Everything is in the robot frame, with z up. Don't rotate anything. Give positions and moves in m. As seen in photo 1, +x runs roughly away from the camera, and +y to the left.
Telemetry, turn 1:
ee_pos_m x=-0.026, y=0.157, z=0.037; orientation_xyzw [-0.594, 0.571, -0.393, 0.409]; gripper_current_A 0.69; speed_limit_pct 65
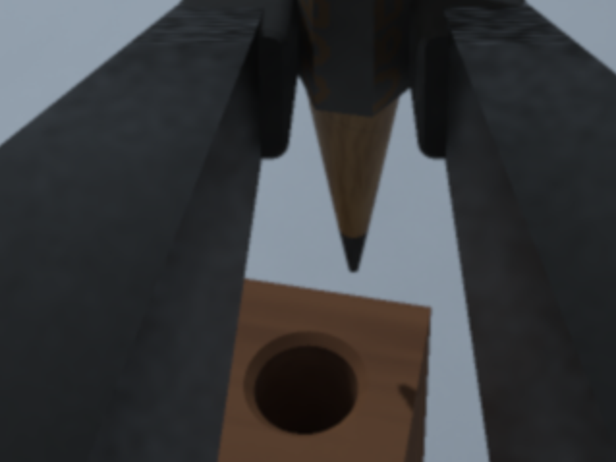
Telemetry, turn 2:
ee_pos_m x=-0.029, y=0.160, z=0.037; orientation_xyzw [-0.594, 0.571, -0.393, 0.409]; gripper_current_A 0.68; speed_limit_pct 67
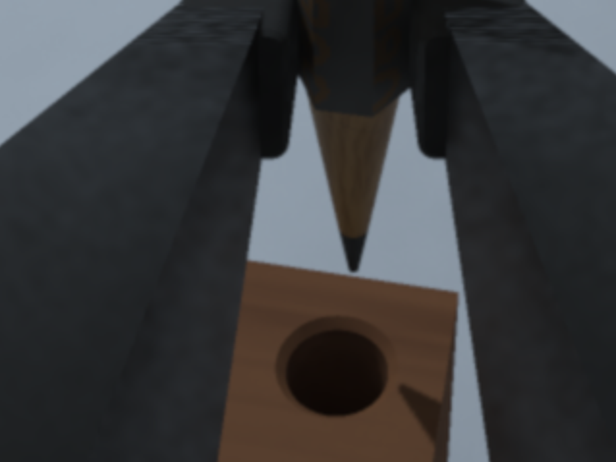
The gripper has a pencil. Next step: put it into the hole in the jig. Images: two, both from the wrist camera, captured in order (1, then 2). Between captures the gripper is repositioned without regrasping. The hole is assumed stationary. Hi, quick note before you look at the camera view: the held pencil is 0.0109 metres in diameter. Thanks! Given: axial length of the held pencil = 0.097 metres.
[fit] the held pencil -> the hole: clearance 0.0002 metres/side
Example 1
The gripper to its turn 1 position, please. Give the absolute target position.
x=-0.026, y=0.157, z=0.037
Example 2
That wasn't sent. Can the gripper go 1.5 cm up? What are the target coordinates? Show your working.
Now at x=-0.029, y=0.160, z=0.037
Move by x=0.000, y=0.000, z=0.015
x: -0.029 + 0.000 = -0.029
y: 0.160 + 0.000 = 0.160
z: 0.037 + 0.015 = 0.052
Answer: x=-0.029, y=0.160, z=0.052
